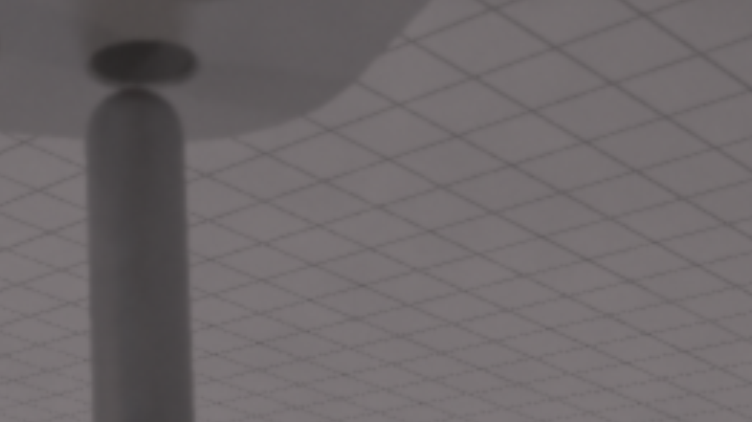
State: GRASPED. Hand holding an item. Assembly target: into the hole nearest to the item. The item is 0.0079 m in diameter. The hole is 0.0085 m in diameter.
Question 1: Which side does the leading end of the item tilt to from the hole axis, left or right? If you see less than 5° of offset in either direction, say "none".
none
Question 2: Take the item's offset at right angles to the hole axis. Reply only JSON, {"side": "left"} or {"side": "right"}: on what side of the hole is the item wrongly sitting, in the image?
{"side": "left"}
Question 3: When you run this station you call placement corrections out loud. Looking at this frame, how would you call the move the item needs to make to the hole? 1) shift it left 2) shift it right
2
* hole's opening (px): [143, 66]
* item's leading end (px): [133, 93]
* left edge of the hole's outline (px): [90, 68]
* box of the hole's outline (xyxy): [90, 42, 195, 88]
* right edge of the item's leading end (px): [155, 92]
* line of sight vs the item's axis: 66°
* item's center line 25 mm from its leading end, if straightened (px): [142, 398]
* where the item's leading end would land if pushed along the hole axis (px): [132, 67]
